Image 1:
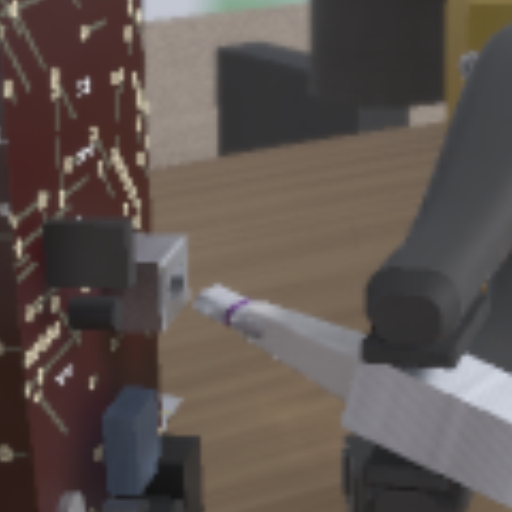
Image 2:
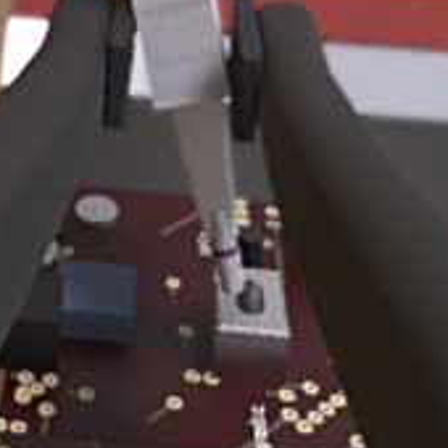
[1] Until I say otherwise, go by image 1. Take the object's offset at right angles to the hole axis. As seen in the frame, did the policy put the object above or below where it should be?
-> Below
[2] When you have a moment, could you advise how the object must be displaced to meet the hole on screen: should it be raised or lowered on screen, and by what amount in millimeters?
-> Raised, 1.5 mm
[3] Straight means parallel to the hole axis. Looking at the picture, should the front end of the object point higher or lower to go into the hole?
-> lower
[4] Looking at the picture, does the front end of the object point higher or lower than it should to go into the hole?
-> higher
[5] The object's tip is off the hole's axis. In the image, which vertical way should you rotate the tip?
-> Down
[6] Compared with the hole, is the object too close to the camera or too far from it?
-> Too far
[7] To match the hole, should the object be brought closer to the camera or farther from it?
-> Closer
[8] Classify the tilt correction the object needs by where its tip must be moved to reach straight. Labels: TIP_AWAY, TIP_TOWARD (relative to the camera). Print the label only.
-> TIP_TOWARD
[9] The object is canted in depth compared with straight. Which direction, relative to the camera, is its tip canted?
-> Away from the camera
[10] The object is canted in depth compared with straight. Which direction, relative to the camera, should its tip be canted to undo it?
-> Toward the camera
